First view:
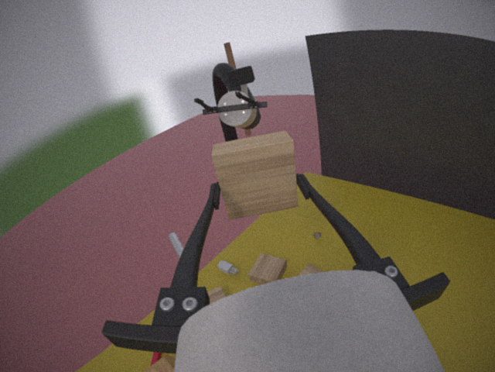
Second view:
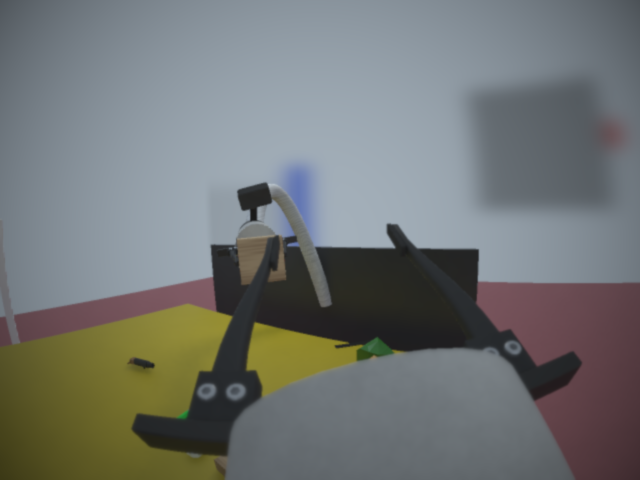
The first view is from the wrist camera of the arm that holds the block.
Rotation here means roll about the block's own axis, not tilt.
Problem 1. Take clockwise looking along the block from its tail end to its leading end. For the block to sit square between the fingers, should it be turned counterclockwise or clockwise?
clockwise
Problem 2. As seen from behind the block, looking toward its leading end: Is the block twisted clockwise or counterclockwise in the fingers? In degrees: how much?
5° counterclockwise
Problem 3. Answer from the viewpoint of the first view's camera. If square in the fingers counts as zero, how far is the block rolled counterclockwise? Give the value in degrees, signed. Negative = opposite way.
5
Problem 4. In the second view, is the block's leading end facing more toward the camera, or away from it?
toward
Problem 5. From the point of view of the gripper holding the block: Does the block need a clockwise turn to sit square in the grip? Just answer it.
yes
